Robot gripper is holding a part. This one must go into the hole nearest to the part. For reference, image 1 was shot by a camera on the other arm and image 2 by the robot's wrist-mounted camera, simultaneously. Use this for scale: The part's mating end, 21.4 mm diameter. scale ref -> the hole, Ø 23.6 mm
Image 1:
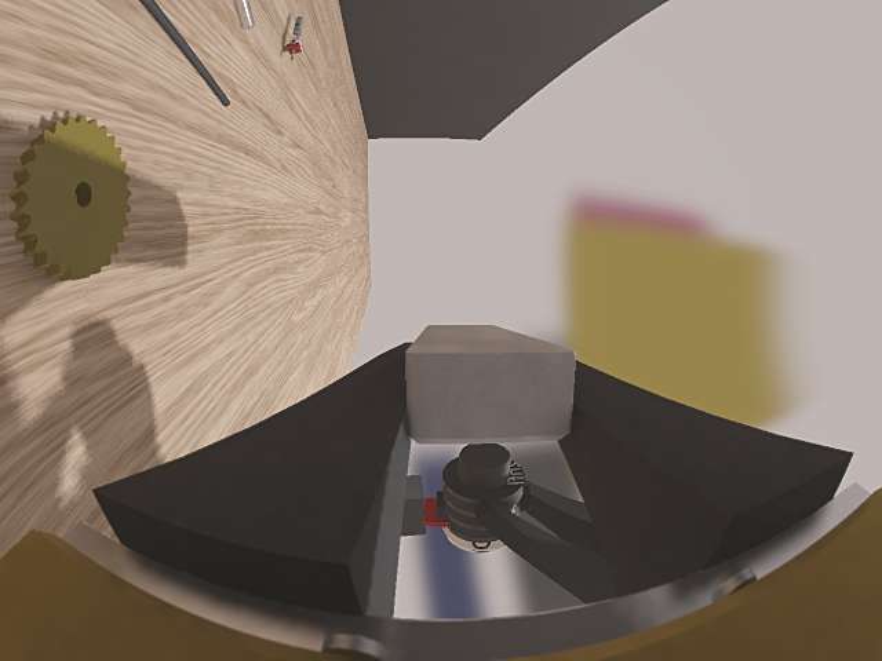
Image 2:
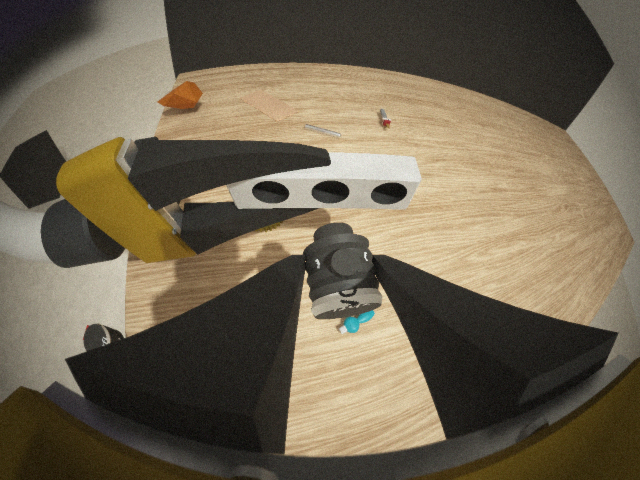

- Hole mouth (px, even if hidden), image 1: (473, 381)
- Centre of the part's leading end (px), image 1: (485, 454)
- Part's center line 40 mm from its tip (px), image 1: (479, 523)
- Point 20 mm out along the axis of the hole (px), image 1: (472, 430)
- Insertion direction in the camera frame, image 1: [0.00, -1.00, -0.06]
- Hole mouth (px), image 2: (330, 192)
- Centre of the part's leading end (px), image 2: (332, 232)
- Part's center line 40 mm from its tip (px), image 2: (347, 305)
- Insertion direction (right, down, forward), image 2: [0.00, -0.90, 0.44]
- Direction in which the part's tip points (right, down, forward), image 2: [-0.15, -0.89, 0.44]
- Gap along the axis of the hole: 0.0306 m
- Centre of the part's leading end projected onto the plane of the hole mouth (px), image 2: (331, 187)
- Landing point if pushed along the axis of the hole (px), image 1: (487, 381)
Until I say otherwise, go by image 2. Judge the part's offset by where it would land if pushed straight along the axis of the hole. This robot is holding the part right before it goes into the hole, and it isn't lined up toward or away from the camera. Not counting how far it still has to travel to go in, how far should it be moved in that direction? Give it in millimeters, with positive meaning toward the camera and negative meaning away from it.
-5.6 mm
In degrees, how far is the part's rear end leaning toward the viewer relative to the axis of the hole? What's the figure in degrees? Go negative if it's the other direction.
-1
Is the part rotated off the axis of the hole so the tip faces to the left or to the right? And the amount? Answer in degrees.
Left, 9°
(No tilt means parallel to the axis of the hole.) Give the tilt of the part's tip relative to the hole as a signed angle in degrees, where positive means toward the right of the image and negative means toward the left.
-9°
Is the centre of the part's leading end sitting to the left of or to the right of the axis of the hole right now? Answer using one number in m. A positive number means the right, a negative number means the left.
0.0007
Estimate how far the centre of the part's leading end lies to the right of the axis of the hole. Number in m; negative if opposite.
0.0007
